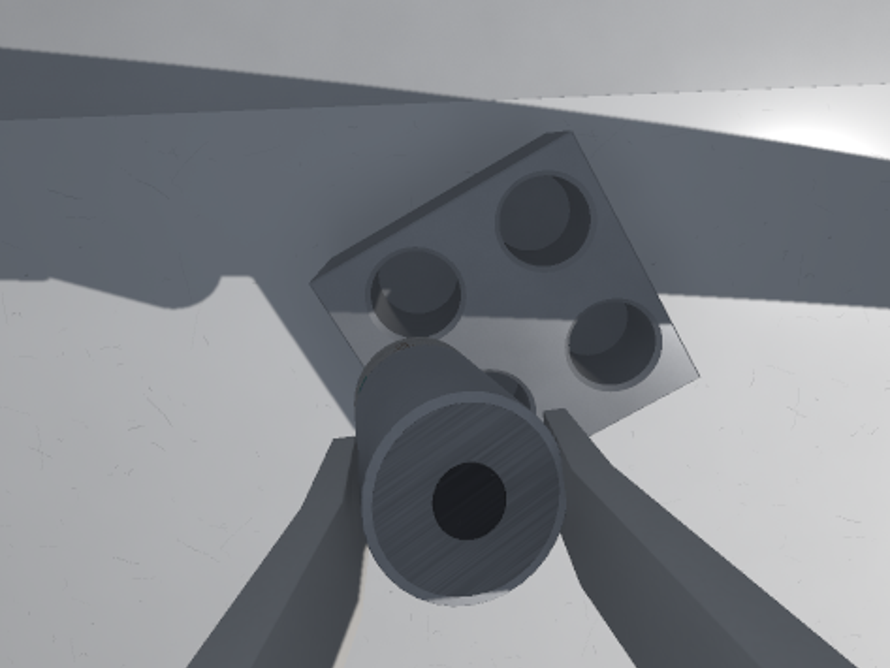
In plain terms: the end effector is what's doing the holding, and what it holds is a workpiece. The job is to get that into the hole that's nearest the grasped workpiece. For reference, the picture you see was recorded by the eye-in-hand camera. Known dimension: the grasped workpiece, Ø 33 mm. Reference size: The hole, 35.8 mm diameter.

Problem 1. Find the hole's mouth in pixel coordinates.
(415, 296)

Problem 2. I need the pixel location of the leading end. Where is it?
(417, 399)

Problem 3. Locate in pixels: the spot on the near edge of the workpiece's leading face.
(420, 336)

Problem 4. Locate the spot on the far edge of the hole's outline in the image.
(412, 339)

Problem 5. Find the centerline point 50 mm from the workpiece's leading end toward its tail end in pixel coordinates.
(454, 471)

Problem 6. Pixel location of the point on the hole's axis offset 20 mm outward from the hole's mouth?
(414, 311)

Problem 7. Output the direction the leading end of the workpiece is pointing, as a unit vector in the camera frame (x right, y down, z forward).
[-0.18, 0.02, 0.98]

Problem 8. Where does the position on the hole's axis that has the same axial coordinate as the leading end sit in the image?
(407, 372)

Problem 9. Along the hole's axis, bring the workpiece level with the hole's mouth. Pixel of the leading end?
(422, 314)

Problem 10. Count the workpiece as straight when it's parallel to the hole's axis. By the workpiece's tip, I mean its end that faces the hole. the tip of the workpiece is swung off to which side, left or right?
left

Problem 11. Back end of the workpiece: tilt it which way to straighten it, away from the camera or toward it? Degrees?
Away from the camera, 12°

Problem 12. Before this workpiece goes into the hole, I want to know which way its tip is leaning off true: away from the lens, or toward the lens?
Away from the lens

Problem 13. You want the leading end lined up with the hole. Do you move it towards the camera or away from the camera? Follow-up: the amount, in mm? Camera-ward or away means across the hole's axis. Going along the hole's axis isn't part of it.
Towards, 7.2 mm

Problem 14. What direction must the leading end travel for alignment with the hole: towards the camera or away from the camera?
Towards
